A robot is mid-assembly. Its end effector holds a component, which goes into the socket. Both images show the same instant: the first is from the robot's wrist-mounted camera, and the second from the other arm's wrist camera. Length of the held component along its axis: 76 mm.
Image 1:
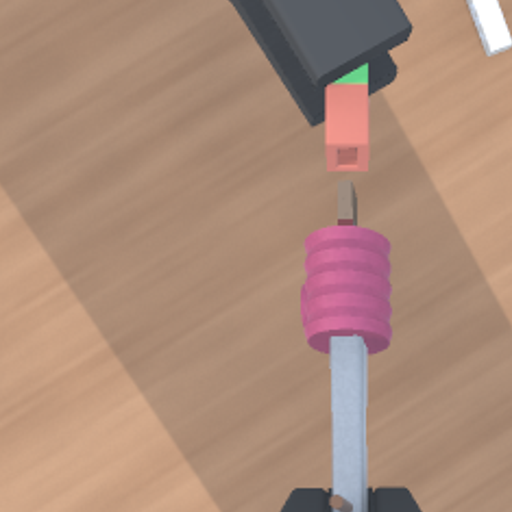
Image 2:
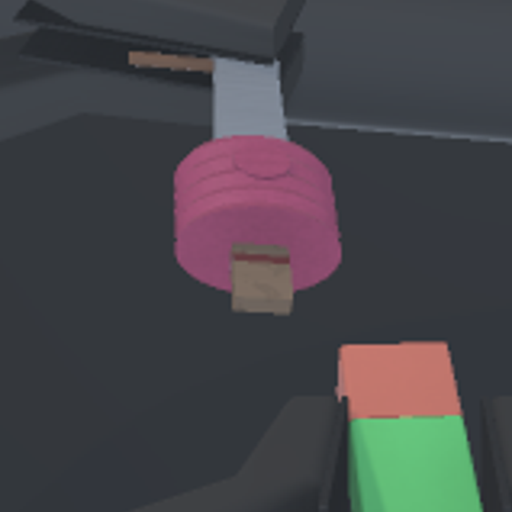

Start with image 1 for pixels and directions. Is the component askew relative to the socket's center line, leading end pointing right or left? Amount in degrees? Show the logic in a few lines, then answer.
Leading end at [347, 188]
30 mm back along its center line: [349, 421]
If it were straight, that would be at [349, 421]
The difference has a component of 0.0 px left
At about 8.31 px/mm, that's 0.0 / 8.31 = 0.0 mm
Its back end leans asin(0.0 / 30) = 0° that way
So: 0 degrees
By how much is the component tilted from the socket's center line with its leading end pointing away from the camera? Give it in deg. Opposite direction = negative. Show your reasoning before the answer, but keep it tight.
If it were straight, the component would be seen about 68° from end-on
It's seen about 68° from end-on
Its back end leans 68 - 68 = 0°
So: 0
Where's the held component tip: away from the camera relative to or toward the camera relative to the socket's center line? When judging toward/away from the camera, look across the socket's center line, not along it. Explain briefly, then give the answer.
Image 1: leading end at [347, 188], socket at [347, 158]
Image 2: leading end at [263, 305], socket at [391, 368]
Let g be the gap along the axis, d the offset away from image 1's camera, and s the offset to the right in image 1
s ≈ -0.1 mm
In image 1 it looks 3.8 mm out along the axis: 0.92 g + 0.4 d = 3.8
In image 2 it looks -10.7 mm across the axis (right is positive): 0.98 d - 0.19 s = -10.7
Solving: g = 8.9 mm, d = -10.9 mm
So: Toward
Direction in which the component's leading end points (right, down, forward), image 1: [-0.01, -0.98, 0.21]
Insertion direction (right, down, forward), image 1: [-0.01, -0.98, 0.21]
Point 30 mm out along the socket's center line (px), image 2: [358, 169]
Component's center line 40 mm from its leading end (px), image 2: [245, 71]
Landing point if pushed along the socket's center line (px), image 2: [268, 372]
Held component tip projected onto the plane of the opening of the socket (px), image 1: [346, 123]
